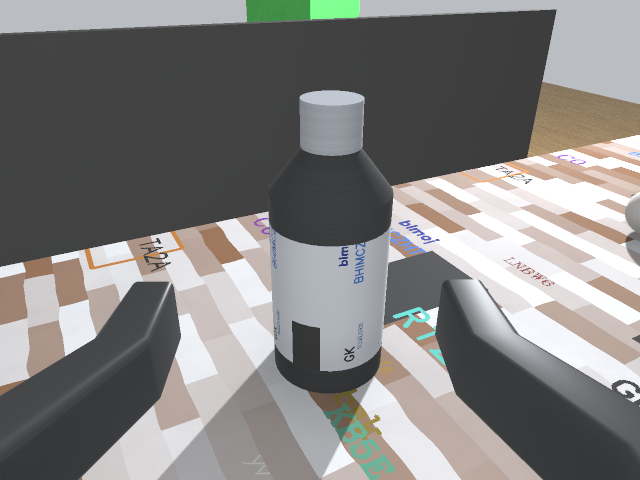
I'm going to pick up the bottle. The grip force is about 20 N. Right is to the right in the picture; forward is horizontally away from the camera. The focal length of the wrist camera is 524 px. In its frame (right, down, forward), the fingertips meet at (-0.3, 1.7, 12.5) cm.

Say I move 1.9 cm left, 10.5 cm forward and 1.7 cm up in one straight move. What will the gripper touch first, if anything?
Nothing

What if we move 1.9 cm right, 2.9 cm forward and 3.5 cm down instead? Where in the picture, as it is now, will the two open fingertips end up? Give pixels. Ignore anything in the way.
(273, 347) and (468, 345)

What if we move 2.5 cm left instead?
(73, 311) and (335, 309)

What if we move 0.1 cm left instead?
(173, 312) and (434, 310)

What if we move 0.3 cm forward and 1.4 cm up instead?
(173, 255) and (442, 254)

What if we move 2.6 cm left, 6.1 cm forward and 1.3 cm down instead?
(150, 238) and (327, 237)

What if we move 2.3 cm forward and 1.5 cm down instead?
(203, 305) and (416, 304)

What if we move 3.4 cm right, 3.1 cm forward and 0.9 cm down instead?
(321, 276) and (527, 275)
